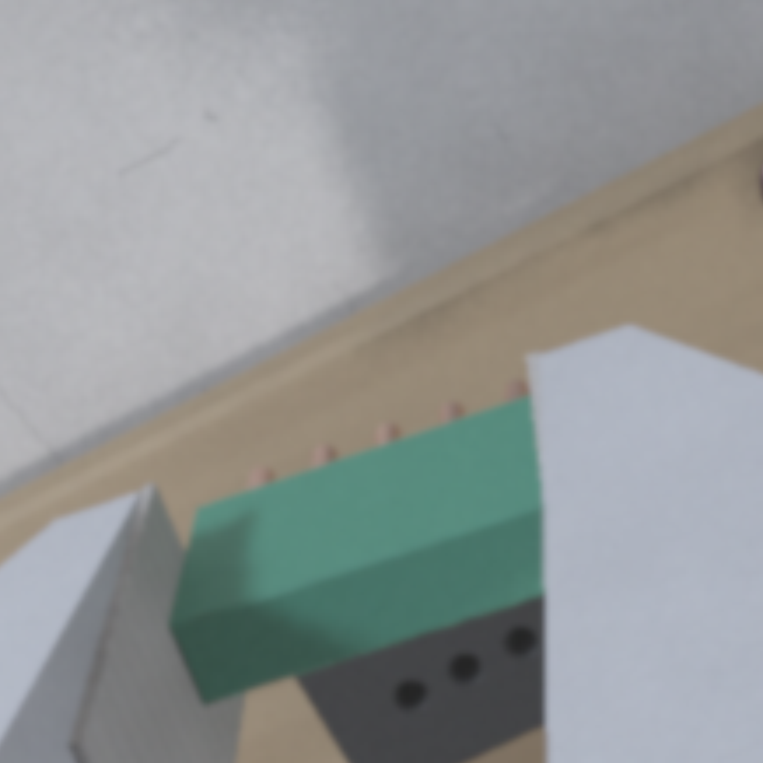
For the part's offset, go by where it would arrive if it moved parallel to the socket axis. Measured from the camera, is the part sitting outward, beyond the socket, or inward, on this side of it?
Inward
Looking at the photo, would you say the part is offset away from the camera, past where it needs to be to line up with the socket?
No
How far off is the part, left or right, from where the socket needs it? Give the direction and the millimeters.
10.1 mm left
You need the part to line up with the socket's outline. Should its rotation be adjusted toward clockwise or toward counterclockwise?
It should be adjusted toward counterclockwise.
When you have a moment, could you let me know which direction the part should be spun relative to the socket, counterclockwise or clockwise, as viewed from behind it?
Counterclockwise
